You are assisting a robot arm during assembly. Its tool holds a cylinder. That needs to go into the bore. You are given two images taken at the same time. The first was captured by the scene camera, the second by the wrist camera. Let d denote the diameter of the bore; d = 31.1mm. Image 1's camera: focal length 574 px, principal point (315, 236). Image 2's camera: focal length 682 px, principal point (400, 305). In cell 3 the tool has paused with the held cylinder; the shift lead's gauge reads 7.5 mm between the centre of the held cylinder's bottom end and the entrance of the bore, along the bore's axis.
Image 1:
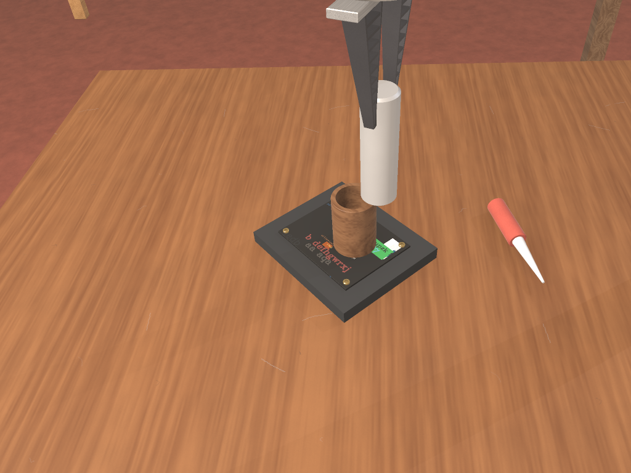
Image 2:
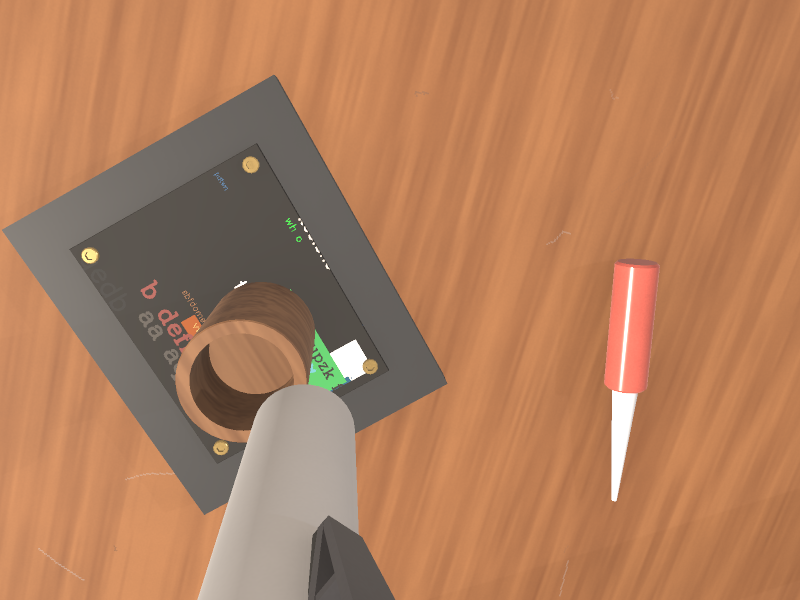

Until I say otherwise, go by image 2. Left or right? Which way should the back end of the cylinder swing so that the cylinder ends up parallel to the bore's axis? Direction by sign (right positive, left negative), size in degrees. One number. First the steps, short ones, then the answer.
Tip at (304, 429)
50 mm back along its center line: (292, 520)
If it were straight, that would be at (292, 520)
The difference has a component of 0.0 px right
At about 4.42 px/mm, that's 0.0 / 4.42 = 0.0 mm
Its back end leans asin(0.0 / 50) = 0° that way
Final answer: 0

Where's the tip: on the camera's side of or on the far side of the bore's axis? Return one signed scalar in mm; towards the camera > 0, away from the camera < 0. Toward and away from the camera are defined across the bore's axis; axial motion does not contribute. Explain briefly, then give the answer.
Image 2: tip at (304, 429), bore at (242, 382)
Image 1: tip at (378, 195), bore at (353, 197)
Let g be the gap along the axis, d the offset away from image 2's camera, and s the offset to the right in image 2
s ≈ 21.4 mm
In image 2 it looks 6.2 mm out along the axis: 0.37 g + 0.92 d - 0.13 s = 6.2
In image 1 it looks 0.4 mm out along the axis: 0.76 g - 0.64 d - 0.04 s = 0.4
Solving: g = 7.4 mm, d = 6.8 mm
Final answer: -6.8

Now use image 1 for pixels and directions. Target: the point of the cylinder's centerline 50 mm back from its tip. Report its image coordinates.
(379, 146)

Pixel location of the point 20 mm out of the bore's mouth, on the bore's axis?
(353, 178)

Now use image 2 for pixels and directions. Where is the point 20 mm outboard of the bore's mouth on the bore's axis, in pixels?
(231, 408)

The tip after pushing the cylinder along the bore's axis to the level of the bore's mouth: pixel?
(305, 419)

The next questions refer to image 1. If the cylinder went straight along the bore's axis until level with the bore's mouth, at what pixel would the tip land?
(378, 202)

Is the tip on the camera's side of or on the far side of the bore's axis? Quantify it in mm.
Camera's side, 7.6 mm

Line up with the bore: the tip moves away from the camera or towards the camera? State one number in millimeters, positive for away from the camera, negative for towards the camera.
7.6
